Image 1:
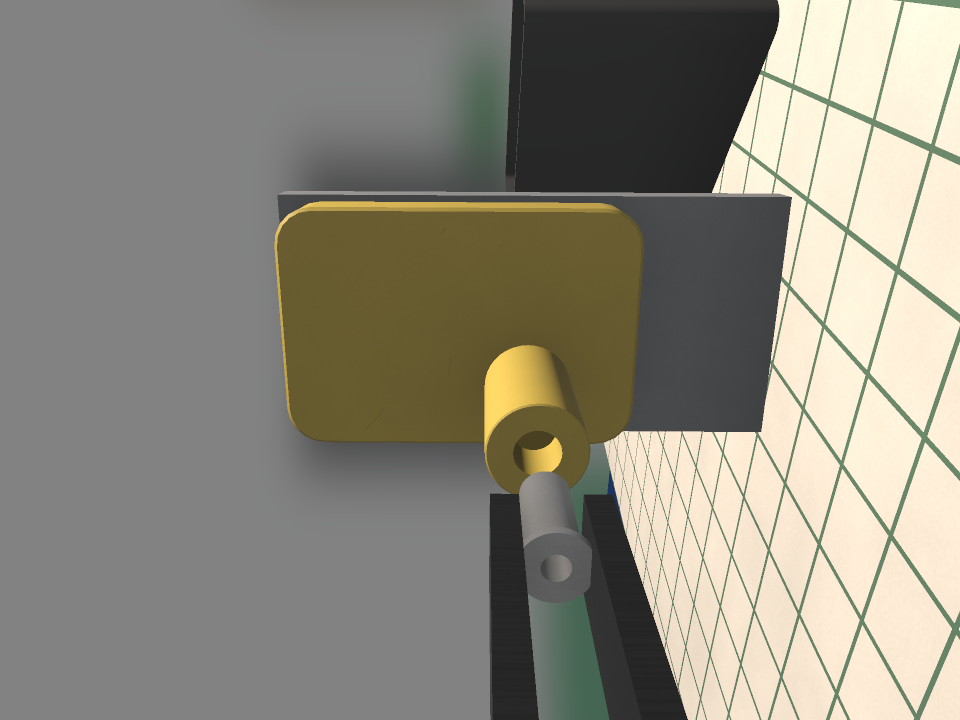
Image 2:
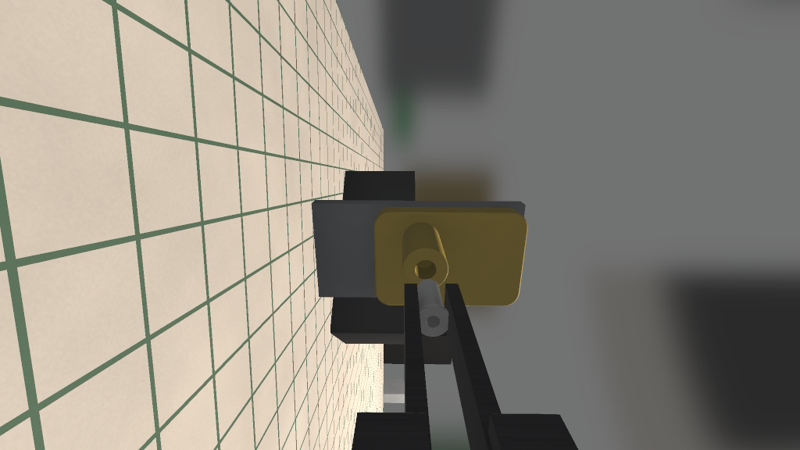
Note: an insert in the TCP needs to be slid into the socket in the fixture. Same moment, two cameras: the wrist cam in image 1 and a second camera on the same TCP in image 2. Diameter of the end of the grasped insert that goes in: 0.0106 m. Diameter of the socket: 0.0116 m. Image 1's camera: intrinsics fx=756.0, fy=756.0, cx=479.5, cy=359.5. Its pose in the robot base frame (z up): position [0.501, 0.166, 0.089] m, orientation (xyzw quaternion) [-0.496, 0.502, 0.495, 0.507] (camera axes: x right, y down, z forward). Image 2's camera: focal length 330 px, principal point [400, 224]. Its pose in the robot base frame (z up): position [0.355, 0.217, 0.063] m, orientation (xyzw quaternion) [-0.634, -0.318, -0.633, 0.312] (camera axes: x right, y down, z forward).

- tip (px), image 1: [544, 494]
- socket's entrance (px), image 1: [537, 453]
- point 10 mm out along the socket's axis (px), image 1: [540, 472]
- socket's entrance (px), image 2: [425, 269]
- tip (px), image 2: [428, 288]
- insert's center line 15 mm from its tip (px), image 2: [430, 305]
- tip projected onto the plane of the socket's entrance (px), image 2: [425, 270]
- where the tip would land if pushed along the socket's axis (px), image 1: [537, 452]
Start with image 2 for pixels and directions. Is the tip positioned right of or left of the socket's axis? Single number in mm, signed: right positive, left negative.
-0.1
